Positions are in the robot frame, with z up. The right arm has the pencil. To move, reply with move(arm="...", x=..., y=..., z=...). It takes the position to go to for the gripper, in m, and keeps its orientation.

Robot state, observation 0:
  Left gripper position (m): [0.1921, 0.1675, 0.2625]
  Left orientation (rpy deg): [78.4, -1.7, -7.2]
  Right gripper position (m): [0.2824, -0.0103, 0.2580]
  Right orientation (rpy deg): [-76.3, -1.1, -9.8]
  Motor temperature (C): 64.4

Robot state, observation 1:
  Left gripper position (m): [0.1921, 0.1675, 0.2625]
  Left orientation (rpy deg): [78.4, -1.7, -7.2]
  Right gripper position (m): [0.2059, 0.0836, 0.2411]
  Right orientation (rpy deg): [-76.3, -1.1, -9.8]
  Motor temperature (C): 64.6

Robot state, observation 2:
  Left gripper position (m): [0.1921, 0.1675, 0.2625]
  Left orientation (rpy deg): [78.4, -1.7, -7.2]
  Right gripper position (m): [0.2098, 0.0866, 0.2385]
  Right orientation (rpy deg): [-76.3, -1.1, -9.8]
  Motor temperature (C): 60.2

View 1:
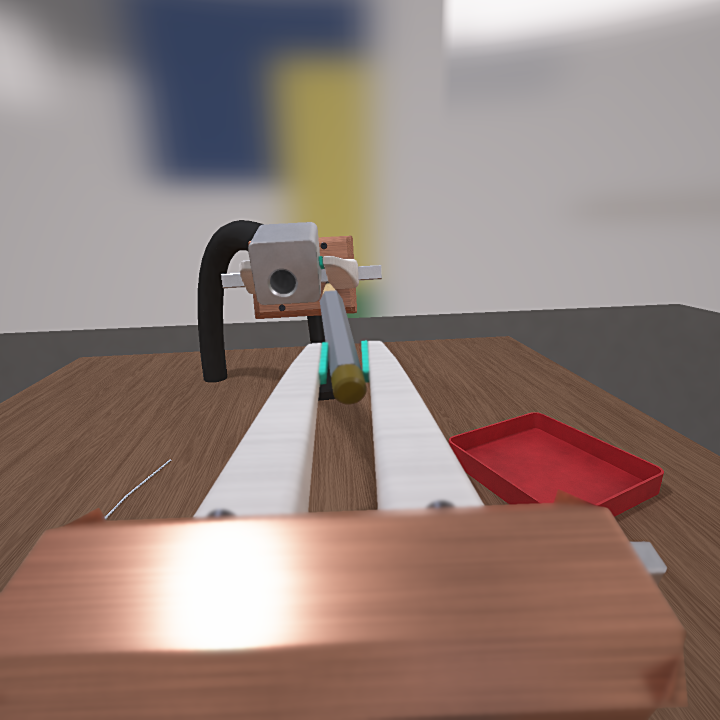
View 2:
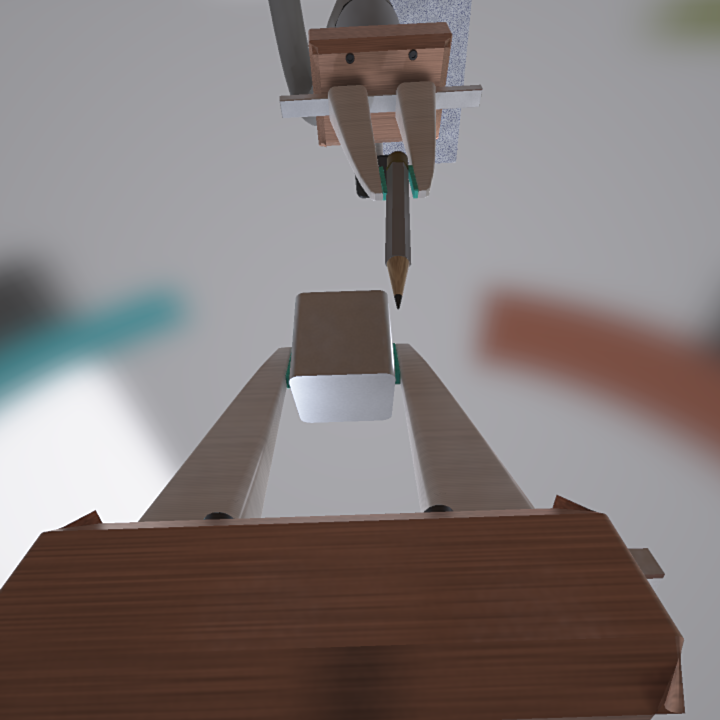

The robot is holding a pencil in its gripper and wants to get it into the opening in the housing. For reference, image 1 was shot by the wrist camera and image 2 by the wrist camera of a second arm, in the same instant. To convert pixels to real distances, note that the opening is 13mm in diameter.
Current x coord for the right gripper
0.2098
